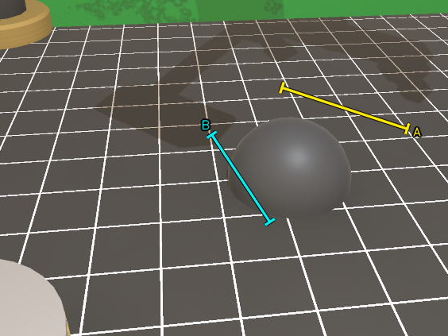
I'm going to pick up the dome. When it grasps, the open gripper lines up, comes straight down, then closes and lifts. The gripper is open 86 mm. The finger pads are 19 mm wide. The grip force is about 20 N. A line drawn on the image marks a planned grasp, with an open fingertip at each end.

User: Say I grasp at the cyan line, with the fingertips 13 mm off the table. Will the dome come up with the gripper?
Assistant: No
